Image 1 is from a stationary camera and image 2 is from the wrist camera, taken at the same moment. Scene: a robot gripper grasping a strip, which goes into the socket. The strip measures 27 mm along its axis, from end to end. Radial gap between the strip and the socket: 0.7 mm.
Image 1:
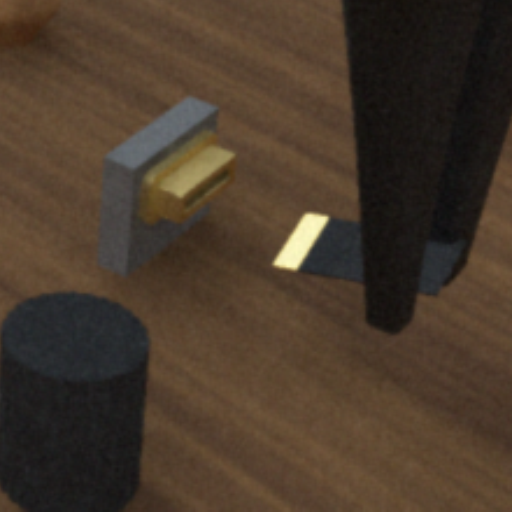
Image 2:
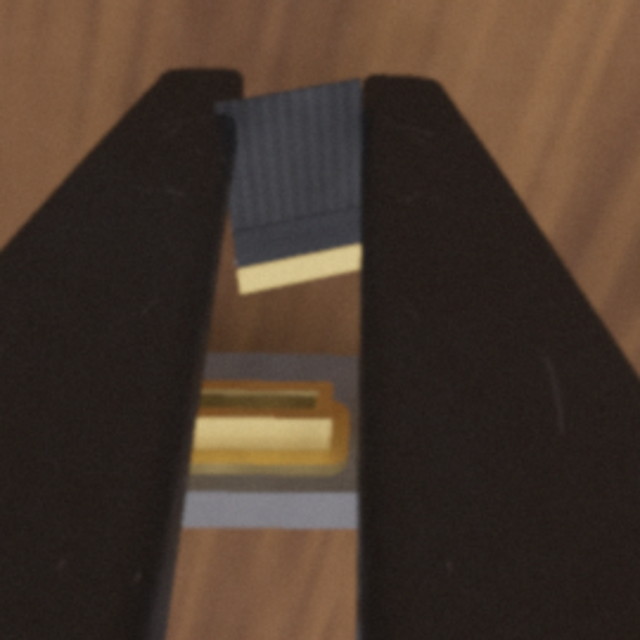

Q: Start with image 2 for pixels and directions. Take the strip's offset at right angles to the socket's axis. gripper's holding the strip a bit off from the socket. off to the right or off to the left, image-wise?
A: to the right

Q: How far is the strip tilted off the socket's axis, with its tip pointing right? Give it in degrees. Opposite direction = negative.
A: 3

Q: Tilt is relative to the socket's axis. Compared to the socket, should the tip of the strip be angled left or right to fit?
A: Left.

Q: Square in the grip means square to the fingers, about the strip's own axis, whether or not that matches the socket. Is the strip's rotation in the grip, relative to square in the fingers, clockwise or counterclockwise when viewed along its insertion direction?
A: Counterclockwise

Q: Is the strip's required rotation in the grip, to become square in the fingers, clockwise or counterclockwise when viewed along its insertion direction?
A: Clockwise

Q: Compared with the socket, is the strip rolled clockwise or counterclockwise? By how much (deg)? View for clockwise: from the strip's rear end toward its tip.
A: counterclockwise, 14°

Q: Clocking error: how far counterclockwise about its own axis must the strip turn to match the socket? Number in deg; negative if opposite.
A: -14

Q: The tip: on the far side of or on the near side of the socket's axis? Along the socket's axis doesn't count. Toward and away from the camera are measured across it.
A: near side

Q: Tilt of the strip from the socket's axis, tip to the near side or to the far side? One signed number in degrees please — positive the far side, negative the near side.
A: 13

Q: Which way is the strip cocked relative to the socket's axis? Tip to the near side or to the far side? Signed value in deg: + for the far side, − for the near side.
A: 13
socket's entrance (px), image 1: (208, 188)
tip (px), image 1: (290, 240)
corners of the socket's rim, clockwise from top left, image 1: (186, 201), (230, 166), (229, 177), (185, 211)
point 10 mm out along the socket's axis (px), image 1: (260, 210)
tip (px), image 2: (303, 277)
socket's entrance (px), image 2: (251, 399)
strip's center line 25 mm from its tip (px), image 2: (289, 108)
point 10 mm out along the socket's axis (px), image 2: (249, 333)
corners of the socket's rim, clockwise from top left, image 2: (187, 391), (316, 393), (315, 407), (184, 405)
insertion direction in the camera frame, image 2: [-0.08, 0.81, 0.58]
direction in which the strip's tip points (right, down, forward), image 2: [-0.04, 0.66, 0.75]
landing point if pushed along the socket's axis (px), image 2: (301, 405)
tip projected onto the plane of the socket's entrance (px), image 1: (191, 198)
